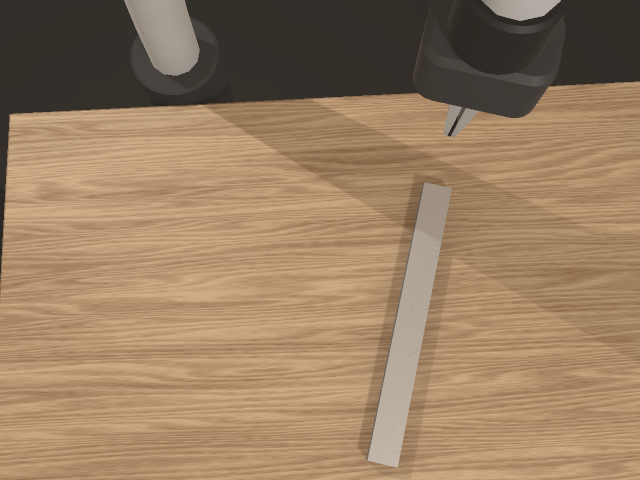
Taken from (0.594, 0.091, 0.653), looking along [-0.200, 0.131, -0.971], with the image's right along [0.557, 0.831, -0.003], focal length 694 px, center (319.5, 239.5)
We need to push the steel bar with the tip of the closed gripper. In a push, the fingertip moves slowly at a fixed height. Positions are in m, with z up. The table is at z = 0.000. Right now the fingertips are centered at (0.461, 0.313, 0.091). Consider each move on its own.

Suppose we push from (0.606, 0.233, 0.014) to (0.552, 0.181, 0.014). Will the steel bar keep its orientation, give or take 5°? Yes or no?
No

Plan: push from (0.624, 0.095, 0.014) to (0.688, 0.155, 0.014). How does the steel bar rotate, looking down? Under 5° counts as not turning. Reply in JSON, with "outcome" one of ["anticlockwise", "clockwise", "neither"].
{"outcome": "anticlockwise"}

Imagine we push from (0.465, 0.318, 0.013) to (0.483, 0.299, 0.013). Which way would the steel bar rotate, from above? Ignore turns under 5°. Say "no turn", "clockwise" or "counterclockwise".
no turn

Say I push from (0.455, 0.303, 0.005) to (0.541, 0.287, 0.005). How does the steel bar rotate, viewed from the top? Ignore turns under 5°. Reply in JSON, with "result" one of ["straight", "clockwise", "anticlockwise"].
{"result": "clockwise"}

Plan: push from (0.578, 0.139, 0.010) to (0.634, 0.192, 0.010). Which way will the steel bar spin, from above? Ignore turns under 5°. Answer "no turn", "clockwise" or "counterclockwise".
counterclockwise

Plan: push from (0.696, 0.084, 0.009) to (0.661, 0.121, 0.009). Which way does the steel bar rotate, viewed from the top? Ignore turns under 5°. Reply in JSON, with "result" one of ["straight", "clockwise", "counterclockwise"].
{"result": "straight"}

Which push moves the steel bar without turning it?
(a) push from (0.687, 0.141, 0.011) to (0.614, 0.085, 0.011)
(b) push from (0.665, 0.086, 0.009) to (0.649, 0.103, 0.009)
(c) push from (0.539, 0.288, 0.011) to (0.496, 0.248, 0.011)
(b)

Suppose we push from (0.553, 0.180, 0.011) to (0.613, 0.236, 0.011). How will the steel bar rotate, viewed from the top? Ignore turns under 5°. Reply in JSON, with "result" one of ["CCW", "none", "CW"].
{"result": "CCW"}

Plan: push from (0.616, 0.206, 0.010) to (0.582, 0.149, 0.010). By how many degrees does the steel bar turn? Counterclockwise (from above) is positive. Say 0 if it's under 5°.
-21
